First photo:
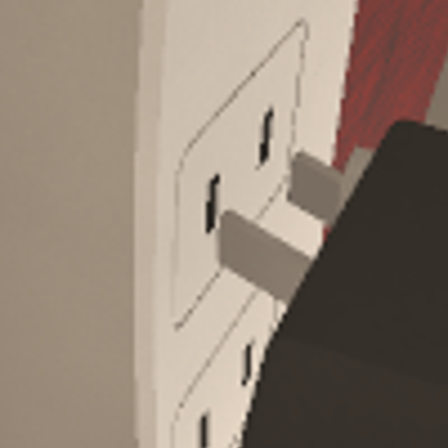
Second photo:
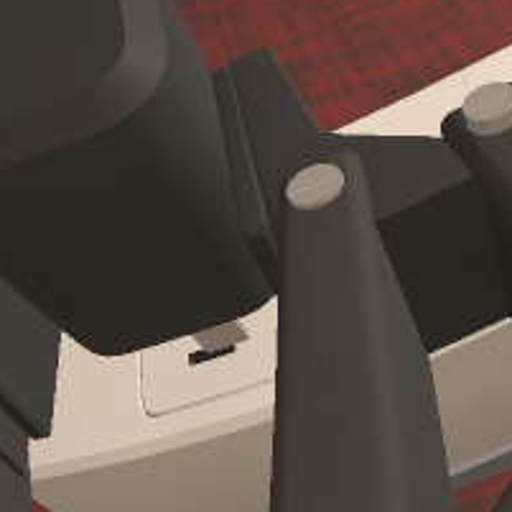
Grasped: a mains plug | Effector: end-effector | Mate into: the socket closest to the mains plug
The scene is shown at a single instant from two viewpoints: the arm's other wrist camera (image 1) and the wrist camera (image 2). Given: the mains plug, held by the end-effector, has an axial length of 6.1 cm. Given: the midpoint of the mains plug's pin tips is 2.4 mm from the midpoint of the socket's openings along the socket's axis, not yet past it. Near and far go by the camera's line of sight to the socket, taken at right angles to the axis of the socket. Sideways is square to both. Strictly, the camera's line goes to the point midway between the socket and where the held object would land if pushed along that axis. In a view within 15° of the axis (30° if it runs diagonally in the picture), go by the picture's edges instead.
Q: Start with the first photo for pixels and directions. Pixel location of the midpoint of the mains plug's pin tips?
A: [256, 203]
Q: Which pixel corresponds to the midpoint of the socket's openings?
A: [239, 170]
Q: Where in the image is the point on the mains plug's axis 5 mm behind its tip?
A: [295, 226]
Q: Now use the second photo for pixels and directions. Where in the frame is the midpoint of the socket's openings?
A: [207, 320]
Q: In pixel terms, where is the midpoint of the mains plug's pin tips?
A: [220, 306]
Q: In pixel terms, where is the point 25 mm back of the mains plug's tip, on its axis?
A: [155, 225]
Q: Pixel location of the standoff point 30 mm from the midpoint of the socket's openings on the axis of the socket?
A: [117, 192]
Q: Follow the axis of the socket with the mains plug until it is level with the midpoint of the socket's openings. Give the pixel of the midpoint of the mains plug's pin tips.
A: [226, 314]
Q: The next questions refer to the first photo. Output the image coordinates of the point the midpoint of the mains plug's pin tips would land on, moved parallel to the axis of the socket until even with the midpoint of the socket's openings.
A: [236, 194]
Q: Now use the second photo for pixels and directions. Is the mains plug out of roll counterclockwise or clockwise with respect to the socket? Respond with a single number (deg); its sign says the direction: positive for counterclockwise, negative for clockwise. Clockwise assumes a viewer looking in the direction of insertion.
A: 0
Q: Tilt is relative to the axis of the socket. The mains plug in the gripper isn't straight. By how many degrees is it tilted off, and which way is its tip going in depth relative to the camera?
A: 11°, tip away from the camera
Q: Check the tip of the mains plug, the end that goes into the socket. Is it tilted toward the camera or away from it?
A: Away from it
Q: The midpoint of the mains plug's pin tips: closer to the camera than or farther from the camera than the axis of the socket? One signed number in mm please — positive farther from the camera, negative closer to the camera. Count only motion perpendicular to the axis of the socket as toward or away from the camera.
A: -1.3
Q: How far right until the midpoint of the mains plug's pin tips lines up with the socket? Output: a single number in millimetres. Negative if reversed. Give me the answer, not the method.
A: -2.9
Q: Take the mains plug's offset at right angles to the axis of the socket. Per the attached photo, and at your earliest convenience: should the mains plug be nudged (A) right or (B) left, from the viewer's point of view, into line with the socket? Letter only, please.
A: B
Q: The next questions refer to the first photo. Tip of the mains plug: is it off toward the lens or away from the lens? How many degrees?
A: Away from the lens, 8°
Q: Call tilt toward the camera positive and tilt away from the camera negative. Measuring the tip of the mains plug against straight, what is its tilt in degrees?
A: -8°
